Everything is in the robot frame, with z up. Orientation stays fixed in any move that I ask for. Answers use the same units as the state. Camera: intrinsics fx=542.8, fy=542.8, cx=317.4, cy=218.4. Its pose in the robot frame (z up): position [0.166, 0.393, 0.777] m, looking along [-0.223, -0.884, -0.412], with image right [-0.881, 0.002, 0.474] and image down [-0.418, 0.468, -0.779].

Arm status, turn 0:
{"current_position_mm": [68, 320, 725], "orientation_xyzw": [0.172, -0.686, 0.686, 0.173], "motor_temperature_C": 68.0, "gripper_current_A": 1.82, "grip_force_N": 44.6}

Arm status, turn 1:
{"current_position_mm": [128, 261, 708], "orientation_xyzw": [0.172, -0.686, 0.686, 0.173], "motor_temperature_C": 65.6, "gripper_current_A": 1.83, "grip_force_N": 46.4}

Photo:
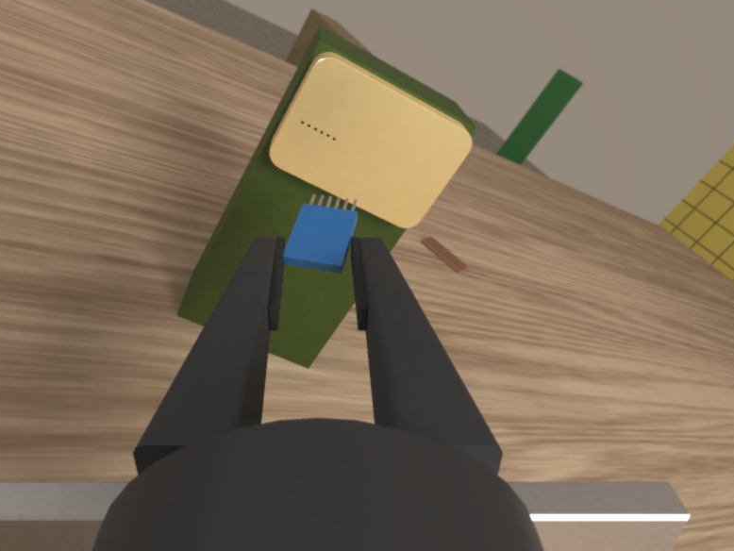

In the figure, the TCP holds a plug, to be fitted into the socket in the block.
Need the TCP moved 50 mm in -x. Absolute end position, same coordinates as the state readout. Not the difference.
[78, 261, 708]
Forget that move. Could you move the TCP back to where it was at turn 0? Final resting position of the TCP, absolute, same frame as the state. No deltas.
[68, 320, 725]
